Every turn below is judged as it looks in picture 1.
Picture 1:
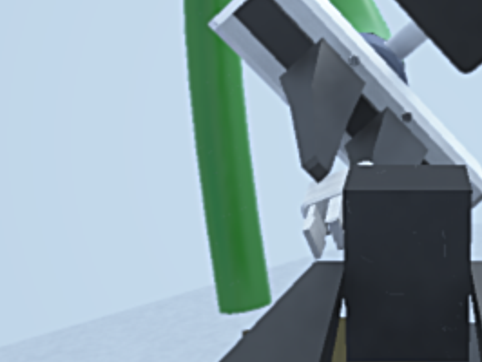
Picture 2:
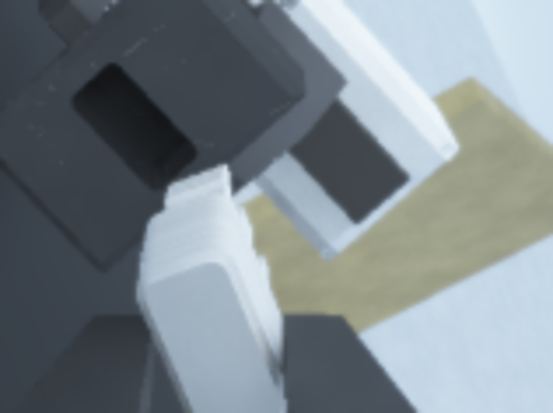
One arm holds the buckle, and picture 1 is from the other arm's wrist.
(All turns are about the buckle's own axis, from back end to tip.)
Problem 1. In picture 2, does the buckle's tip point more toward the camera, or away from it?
Away
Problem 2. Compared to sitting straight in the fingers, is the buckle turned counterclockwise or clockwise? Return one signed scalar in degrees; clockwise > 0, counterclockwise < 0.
+21
